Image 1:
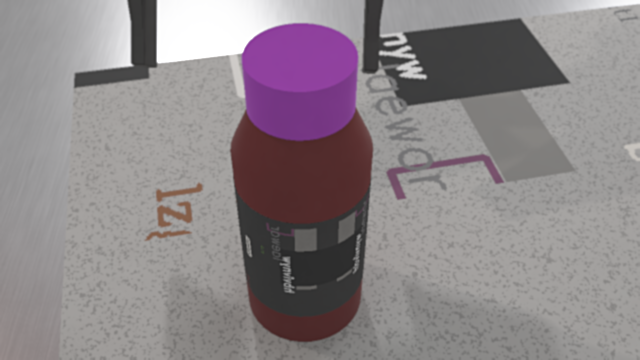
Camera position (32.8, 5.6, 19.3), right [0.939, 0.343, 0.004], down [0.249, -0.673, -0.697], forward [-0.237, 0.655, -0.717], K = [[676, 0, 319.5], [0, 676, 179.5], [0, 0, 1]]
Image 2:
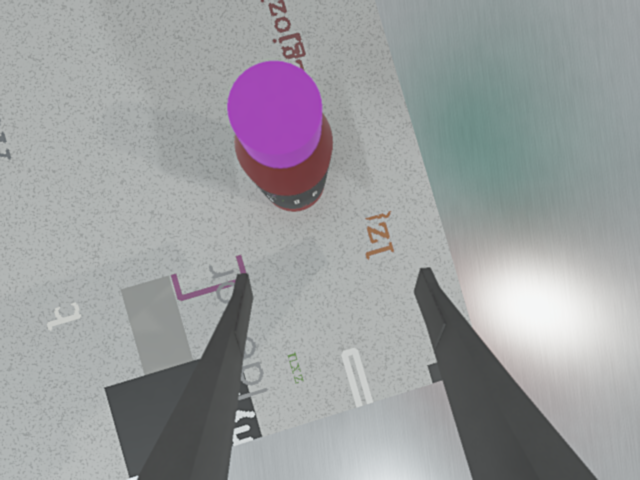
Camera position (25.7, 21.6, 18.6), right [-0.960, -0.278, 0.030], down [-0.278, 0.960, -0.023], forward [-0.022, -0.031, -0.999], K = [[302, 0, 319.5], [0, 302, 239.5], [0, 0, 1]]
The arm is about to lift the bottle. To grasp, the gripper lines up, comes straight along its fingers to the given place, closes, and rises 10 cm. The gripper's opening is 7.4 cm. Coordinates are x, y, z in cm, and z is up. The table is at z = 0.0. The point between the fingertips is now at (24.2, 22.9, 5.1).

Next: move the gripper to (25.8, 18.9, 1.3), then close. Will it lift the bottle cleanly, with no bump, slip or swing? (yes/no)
no
